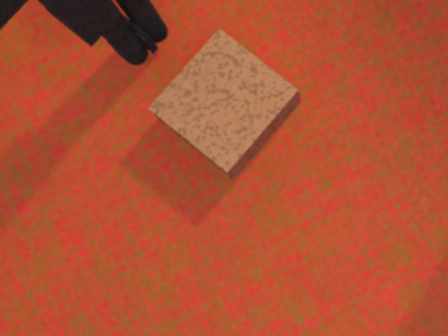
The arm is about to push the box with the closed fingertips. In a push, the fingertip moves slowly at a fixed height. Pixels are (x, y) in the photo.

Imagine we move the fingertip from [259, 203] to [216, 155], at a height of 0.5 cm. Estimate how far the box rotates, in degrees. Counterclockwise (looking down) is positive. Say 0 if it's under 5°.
-20
